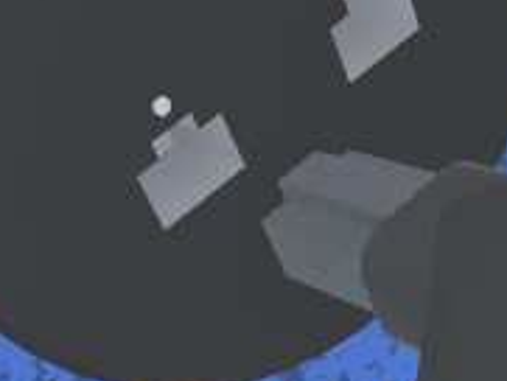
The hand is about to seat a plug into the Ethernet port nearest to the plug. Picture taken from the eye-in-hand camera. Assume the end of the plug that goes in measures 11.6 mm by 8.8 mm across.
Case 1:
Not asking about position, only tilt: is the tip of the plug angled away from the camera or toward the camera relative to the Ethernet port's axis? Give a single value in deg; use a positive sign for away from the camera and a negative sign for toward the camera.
0
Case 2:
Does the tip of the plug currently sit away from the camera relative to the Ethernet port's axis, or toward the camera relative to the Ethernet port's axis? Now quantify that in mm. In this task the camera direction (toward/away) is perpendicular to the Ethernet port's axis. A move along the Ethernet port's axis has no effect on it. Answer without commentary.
toward, 0.1 mm
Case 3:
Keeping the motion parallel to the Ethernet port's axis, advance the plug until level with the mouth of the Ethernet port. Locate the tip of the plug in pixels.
[192, 169]
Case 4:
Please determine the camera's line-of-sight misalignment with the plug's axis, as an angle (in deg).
42°
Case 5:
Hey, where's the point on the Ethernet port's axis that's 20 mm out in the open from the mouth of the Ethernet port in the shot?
[307, 211]
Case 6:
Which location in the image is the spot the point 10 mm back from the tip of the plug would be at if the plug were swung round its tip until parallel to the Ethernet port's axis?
[388, 237]
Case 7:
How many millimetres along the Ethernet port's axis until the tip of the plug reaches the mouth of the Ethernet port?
21.3 mm
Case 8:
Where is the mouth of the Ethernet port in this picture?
[192, 171]
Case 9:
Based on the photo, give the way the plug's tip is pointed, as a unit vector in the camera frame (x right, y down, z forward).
[-0.56, -0.27, 0.78]
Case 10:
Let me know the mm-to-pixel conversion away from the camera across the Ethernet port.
7.4
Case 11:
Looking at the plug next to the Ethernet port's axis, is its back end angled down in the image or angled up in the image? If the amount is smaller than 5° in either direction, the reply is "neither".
neither
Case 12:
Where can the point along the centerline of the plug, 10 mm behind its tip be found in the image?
[387, 236]
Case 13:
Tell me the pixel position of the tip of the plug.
[315, 212]
